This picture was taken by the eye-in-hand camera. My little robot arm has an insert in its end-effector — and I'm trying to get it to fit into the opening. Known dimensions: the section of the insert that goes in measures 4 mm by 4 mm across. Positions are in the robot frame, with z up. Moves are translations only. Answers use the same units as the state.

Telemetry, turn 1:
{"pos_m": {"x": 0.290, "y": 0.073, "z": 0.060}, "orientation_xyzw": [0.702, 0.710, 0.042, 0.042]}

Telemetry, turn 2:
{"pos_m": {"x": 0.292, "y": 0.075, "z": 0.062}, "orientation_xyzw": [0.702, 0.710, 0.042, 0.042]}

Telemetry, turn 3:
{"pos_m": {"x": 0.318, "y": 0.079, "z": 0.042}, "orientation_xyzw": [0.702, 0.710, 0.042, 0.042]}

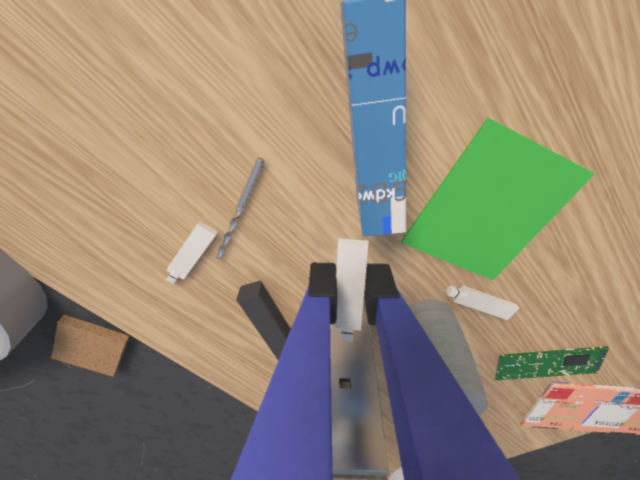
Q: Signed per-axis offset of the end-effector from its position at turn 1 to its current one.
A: {"x": 0.028, "y": 0.006, "z": -0.018}
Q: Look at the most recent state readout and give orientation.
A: [0.702, 0.710, 0.042, 0.042]
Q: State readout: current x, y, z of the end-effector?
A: {"x": 0.318, "y": 0.079, "z": 0.042}
